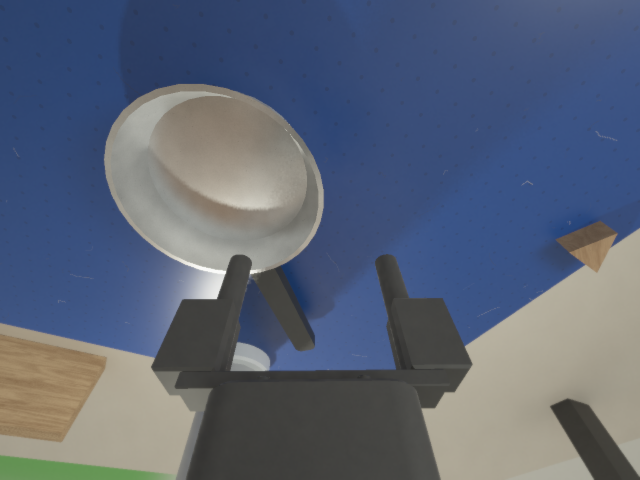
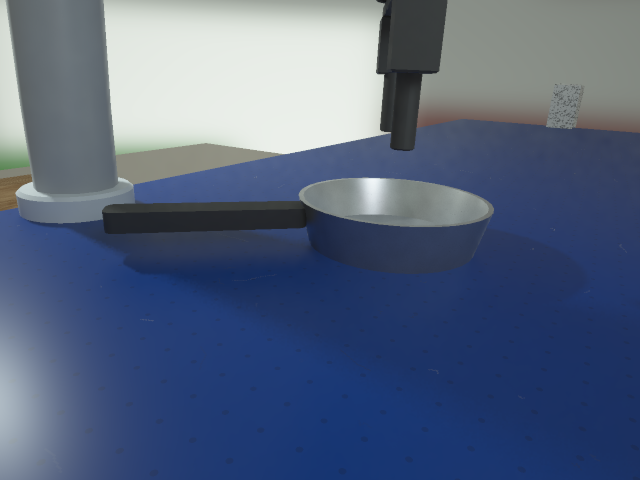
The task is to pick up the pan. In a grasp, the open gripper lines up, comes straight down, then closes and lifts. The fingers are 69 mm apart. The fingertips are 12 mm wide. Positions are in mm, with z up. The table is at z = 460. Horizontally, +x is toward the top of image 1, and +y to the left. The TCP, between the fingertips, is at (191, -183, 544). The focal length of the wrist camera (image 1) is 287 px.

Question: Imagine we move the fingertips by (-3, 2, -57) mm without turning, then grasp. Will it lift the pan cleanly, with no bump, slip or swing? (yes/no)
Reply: no

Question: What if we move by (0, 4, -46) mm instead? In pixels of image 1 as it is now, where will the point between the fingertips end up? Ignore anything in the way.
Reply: (307, 216)

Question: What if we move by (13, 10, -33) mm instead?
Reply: (297, 210)
